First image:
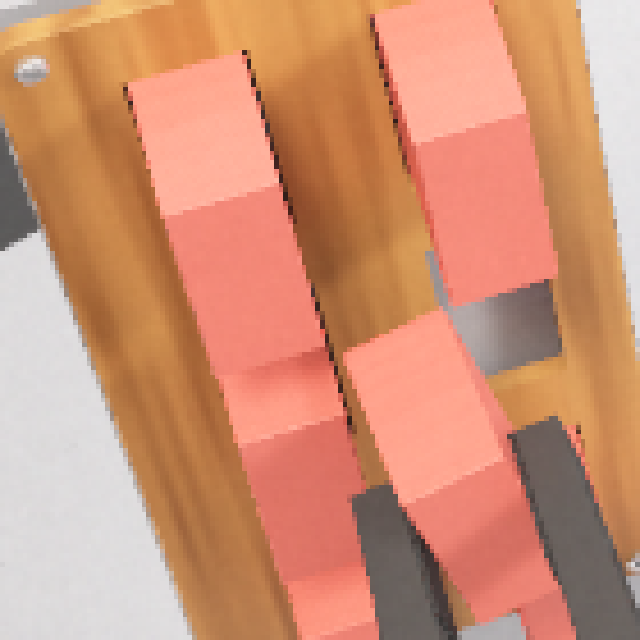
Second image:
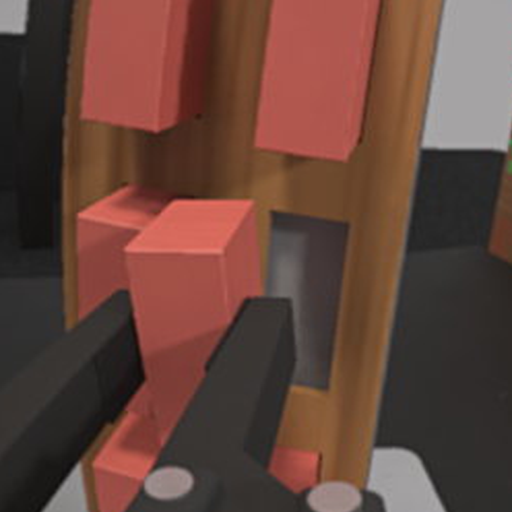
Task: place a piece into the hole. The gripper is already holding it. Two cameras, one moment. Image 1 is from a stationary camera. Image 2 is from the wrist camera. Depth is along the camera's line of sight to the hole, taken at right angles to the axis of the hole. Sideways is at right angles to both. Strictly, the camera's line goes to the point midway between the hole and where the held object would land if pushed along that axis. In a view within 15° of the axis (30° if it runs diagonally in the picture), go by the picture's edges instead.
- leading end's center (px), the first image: (431, 394)
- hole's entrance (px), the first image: (498, 312)
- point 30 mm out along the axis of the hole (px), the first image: (551, 480)
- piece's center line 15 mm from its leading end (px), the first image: (465, 478)
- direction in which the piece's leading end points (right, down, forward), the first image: [-0.43, -0.71, 0.56]
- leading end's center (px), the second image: (224, 301)
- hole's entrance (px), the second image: (299, 309)
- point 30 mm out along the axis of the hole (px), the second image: (268, 383)
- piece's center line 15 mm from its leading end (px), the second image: (206, 338)
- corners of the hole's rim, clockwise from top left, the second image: (269, 209), (350, 222), (328, 398), (255, 385)
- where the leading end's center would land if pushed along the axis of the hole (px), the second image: (242, 275)
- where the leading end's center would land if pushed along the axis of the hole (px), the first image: (409, 318)
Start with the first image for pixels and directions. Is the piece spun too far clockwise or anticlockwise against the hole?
anticlockwise
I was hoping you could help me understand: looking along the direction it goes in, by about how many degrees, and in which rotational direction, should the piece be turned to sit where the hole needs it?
9° clockwise
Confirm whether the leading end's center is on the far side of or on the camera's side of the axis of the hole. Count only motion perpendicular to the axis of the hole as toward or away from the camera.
camera's side
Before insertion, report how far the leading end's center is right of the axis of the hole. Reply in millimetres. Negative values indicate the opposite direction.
-12.5
